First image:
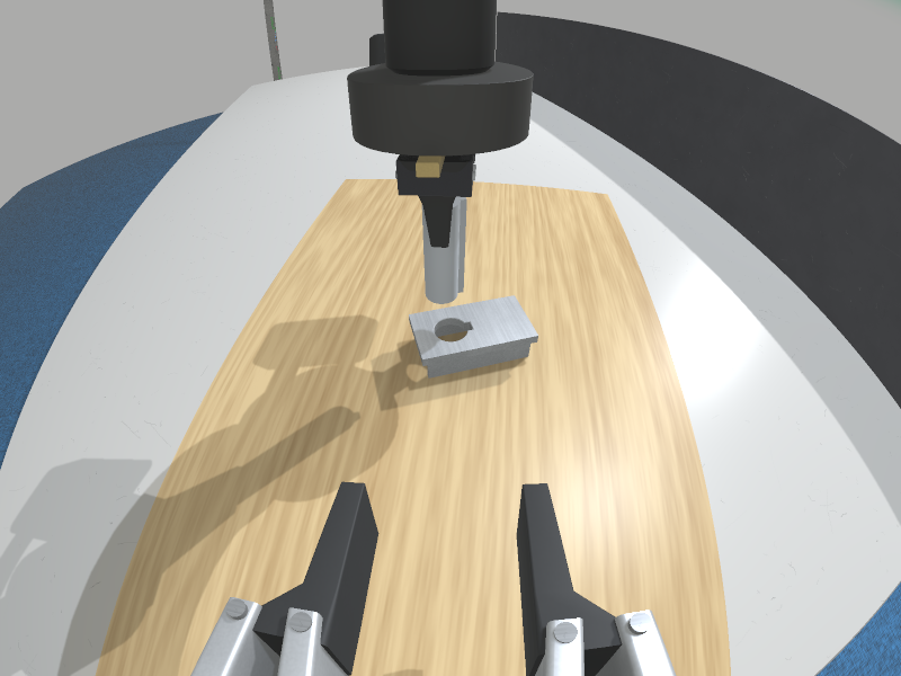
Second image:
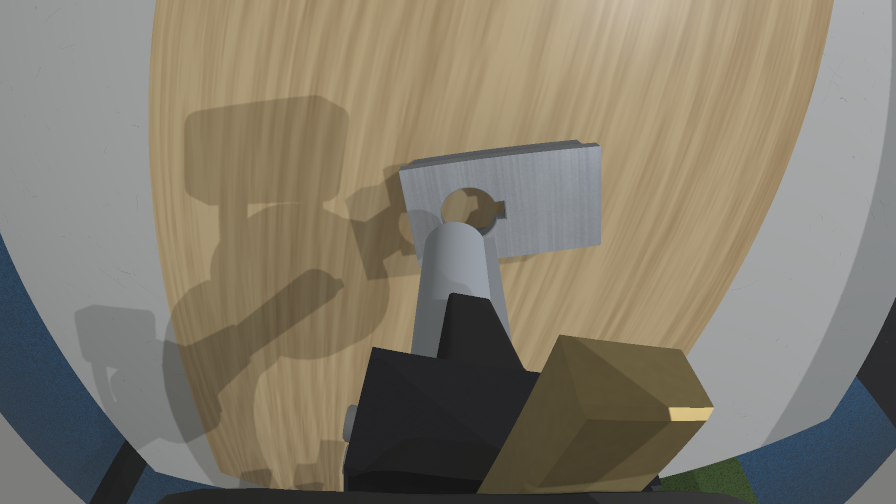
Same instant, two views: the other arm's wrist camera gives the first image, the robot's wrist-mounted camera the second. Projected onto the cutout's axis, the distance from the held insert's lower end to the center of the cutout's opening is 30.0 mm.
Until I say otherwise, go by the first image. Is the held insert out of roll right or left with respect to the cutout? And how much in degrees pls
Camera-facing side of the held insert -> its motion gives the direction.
0 degrees
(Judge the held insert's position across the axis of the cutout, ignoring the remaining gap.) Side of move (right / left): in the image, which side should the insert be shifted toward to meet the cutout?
Right
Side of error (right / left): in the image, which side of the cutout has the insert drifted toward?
Left
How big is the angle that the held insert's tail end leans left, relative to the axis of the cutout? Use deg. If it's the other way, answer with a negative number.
-1
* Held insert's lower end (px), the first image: (441, 293)
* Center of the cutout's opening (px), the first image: (450, 329)
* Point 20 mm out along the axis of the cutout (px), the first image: (450, 305)
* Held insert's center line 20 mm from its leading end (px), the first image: (441, 266)
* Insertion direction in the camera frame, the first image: [0.00, 0.71, 0.71]
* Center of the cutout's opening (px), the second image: (469, 214)
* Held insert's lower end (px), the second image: (454, 249)
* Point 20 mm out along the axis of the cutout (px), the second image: (470, 237)
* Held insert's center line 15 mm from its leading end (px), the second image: (454, 275)
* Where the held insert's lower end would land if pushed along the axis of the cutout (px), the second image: (455, 212)
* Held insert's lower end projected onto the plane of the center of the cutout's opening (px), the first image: (442, 329)
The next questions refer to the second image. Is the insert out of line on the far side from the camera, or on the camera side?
On the camera side, 1.0 mm.
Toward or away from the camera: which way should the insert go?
Away from the camera
